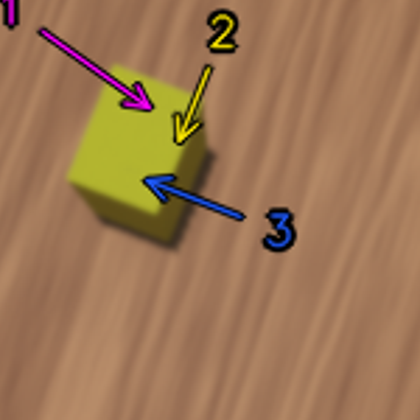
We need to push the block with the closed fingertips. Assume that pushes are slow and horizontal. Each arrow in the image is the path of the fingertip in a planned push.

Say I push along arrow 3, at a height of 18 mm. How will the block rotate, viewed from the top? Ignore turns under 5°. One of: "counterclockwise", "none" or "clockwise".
clockwise
